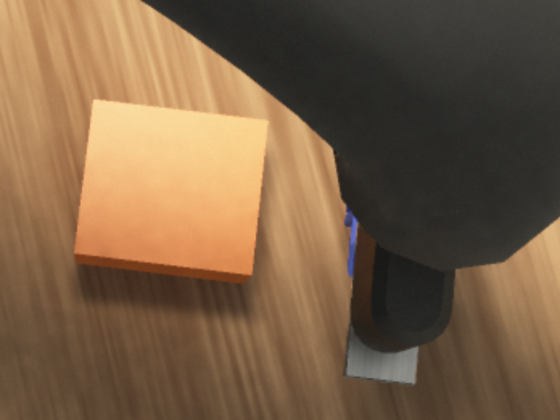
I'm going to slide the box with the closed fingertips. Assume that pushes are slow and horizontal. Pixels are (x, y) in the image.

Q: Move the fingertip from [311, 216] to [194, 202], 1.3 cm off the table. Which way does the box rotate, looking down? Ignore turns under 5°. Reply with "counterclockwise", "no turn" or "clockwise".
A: no turn
